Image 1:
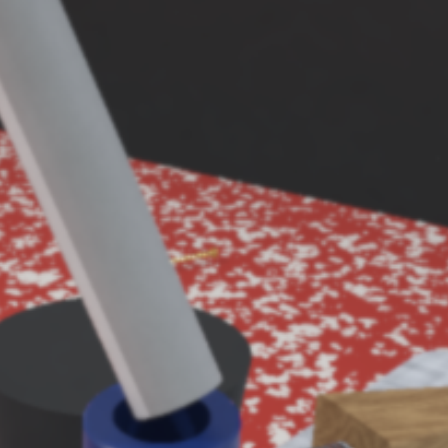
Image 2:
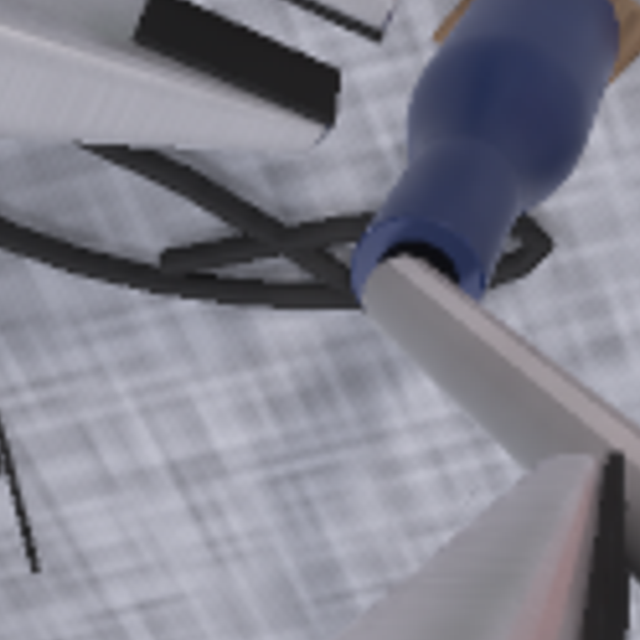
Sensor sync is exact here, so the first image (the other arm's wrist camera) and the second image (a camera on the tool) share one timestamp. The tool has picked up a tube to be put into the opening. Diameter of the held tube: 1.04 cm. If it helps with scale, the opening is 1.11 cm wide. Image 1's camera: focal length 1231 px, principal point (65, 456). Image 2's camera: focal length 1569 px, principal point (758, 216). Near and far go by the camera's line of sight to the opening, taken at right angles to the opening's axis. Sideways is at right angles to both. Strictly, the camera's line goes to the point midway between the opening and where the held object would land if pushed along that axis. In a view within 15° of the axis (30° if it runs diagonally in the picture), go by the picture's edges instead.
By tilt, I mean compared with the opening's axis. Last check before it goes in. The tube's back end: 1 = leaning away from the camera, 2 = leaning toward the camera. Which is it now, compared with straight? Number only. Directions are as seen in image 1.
1

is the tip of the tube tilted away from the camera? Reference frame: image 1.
no

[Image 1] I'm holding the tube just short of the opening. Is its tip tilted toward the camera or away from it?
Toward the camera.

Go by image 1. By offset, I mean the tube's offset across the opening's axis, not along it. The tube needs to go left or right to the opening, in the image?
Left

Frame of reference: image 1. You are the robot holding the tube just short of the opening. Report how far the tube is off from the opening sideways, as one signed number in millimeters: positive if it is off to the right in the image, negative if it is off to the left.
+2 mm

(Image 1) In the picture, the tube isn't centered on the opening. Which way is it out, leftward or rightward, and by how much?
Rightward, 2 mm

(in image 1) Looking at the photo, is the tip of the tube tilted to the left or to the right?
To the right.

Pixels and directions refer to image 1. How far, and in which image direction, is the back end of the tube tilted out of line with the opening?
24° to the left
